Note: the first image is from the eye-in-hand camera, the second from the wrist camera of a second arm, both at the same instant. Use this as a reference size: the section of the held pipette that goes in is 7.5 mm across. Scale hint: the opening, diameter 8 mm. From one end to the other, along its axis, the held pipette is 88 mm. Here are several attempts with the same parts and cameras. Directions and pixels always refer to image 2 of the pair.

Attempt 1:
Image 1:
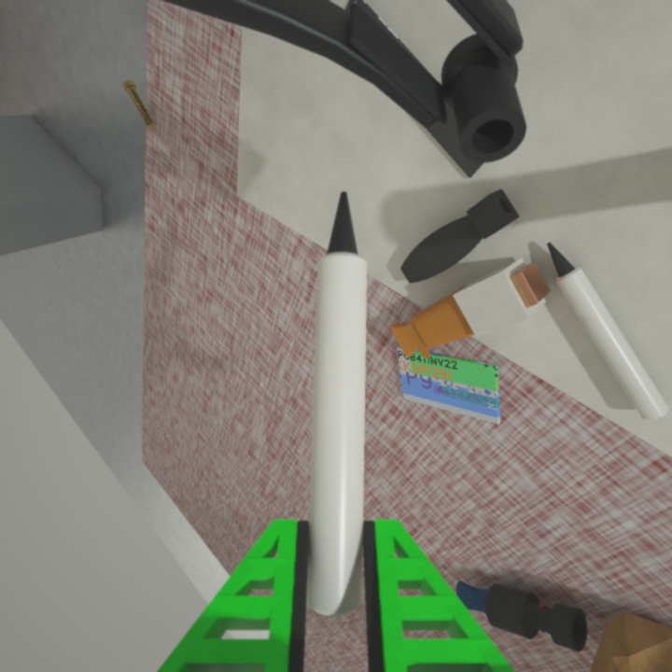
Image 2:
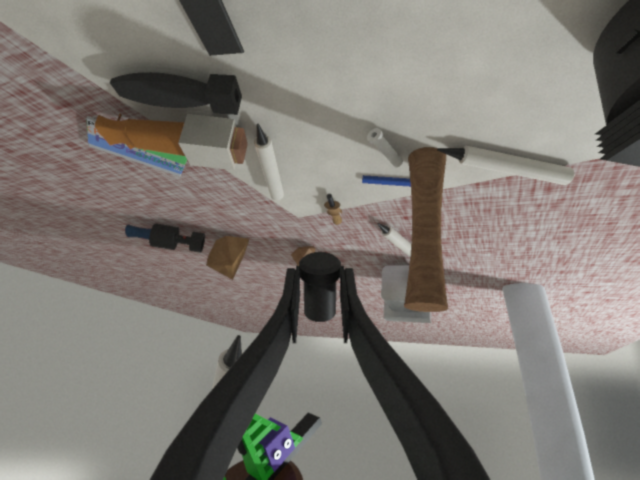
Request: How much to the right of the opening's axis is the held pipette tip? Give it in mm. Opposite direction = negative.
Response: -32

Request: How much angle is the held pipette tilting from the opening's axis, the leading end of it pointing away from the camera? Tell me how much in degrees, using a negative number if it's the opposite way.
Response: -15
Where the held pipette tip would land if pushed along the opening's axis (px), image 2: (238, 335)

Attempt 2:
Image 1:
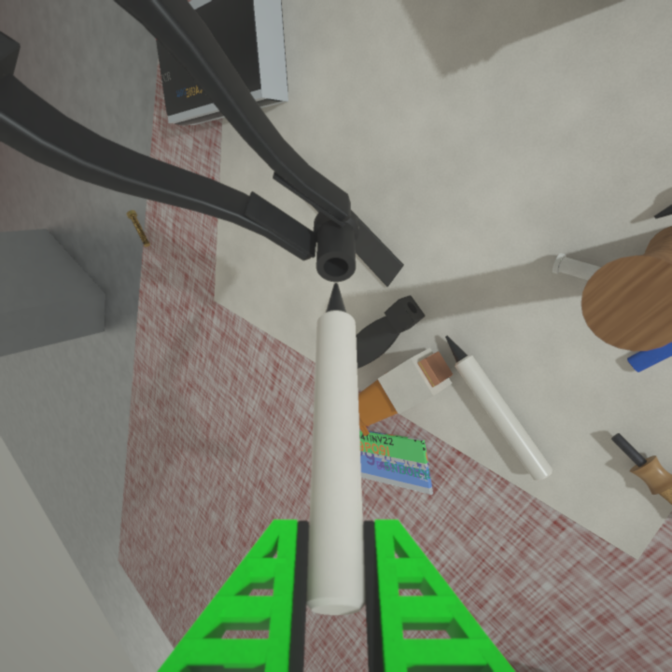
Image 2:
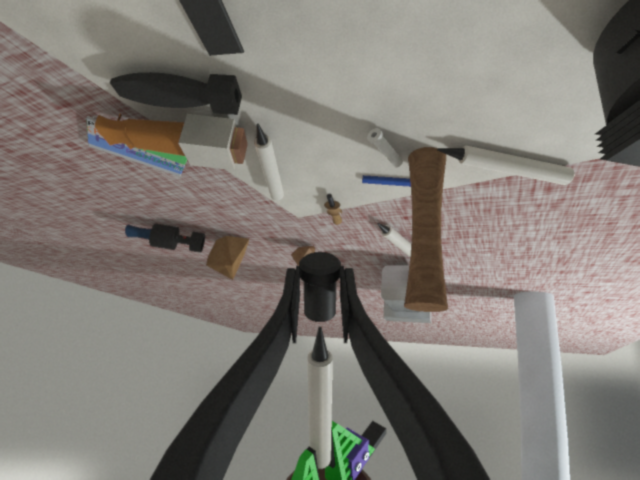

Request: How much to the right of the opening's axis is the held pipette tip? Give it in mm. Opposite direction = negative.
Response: 0

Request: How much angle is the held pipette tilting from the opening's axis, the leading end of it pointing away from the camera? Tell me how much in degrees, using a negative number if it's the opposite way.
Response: 0
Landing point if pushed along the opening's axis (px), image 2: (320, 311)

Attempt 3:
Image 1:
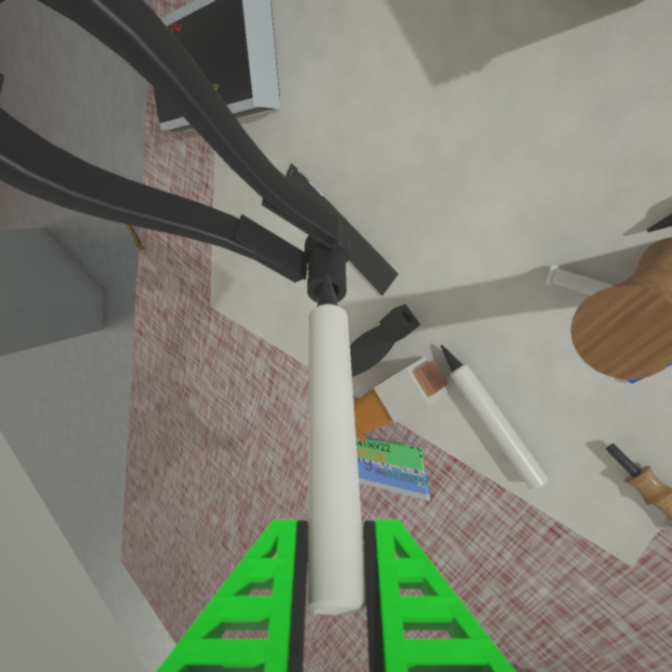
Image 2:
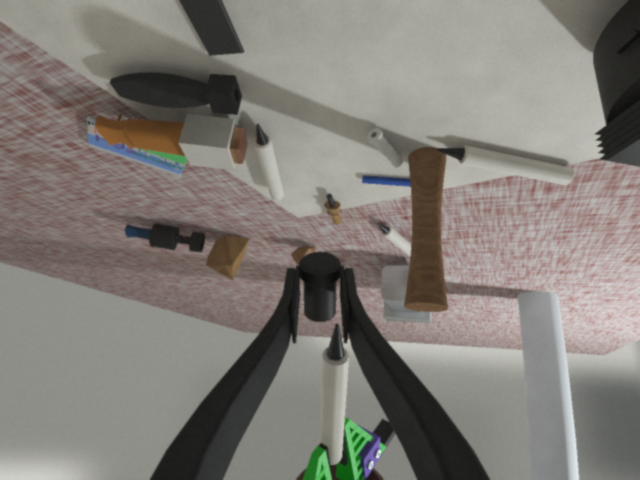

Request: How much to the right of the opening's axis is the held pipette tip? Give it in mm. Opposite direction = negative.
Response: 7

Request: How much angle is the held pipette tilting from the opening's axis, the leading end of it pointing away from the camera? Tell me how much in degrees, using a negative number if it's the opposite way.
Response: -2
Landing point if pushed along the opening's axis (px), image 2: (337, 320)

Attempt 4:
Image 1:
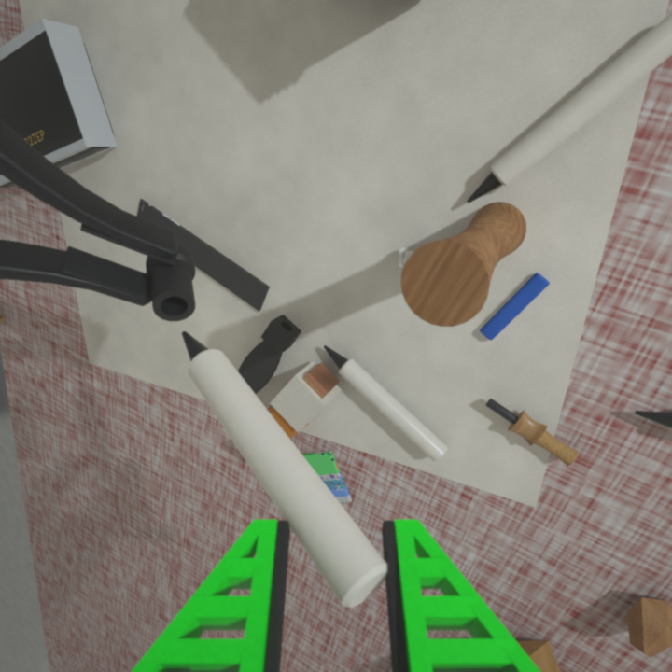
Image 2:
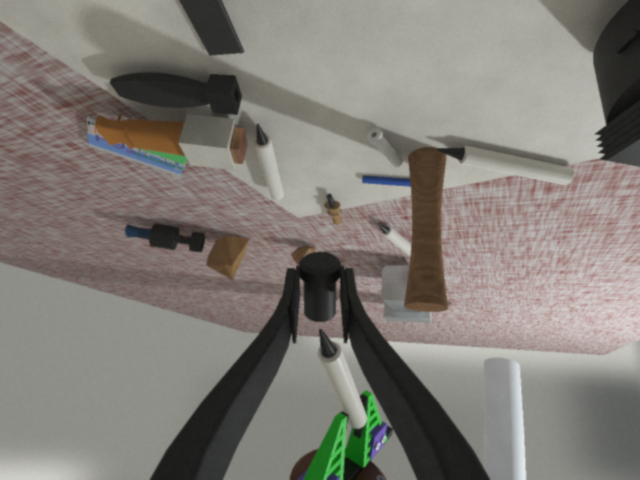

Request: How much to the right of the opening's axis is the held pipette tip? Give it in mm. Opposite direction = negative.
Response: 0

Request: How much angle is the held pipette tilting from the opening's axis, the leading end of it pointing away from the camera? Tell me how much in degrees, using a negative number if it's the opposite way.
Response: -13
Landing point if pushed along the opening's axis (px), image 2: (320, 308)

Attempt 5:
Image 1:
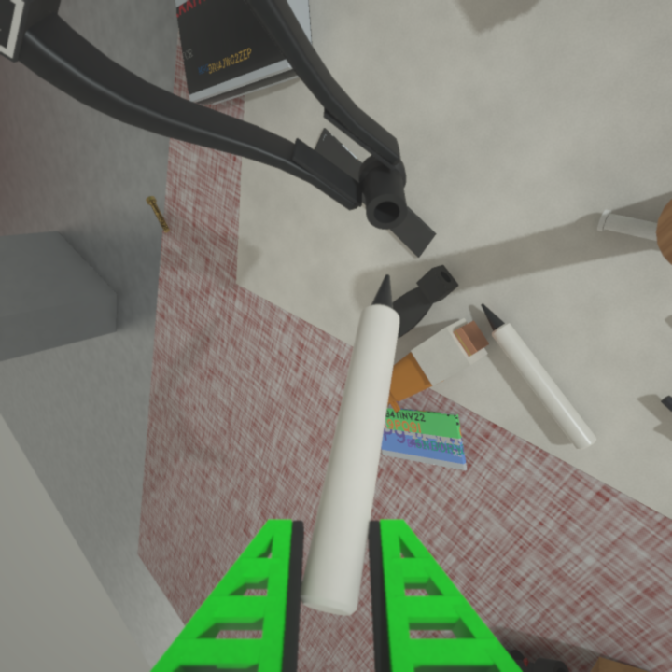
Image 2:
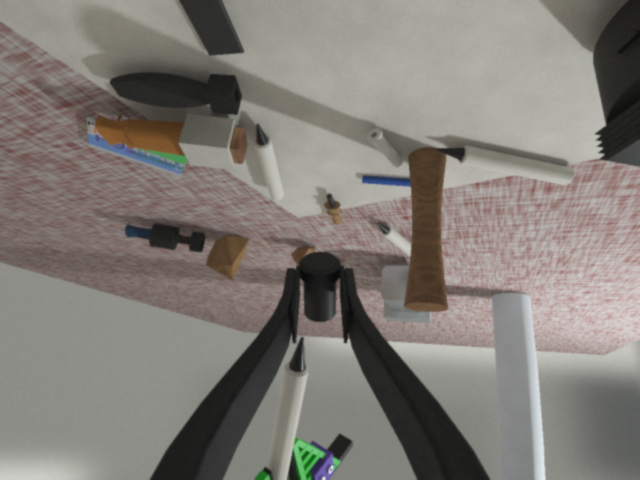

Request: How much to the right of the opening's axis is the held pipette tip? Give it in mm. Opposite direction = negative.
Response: -8

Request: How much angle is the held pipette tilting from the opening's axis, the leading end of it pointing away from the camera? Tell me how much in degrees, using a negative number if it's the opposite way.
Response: 6
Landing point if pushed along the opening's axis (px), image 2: (301, 303)

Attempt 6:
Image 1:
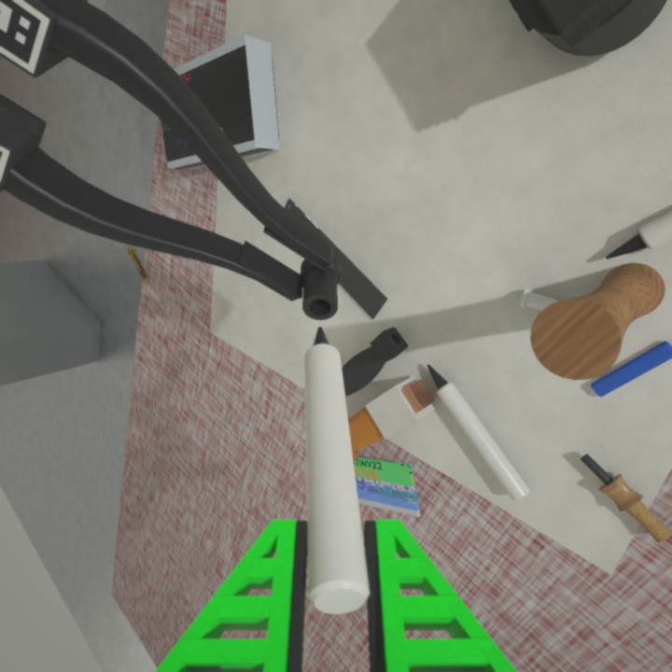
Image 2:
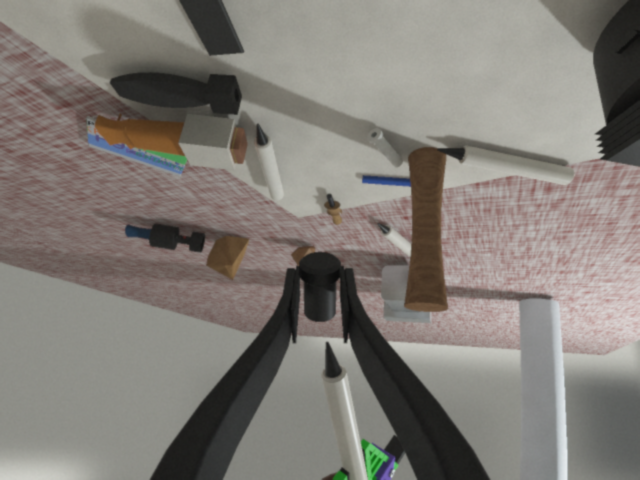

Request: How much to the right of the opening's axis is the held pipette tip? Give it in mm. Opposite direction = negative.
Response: 3

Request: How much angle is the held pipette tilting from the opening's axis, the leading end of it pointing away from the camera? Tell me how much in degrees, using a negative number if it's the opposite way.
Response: 4
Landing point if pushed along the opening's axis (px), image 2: (327, 315)
